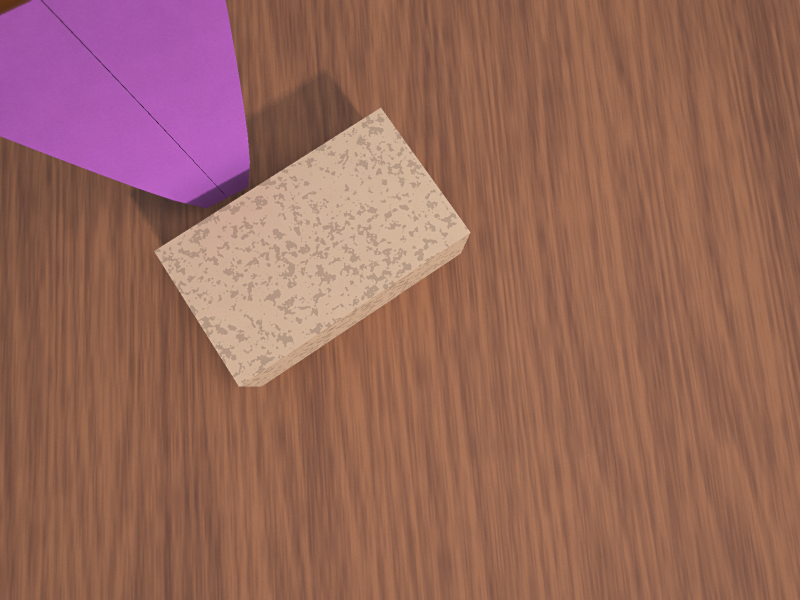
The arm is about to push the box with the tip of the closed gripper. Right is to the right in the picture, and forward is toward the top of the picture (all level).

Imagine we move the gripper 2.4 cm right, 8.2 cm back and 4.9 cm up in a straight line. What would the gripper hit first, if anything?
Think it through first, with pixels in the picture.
Path of the gripper's tip: (219, 180) to (238, 445)
Height above the table: 0.6 cm to 5.5 cm
After 1.2 cm, a finger hits the box at (252, 189).
Answer: The box
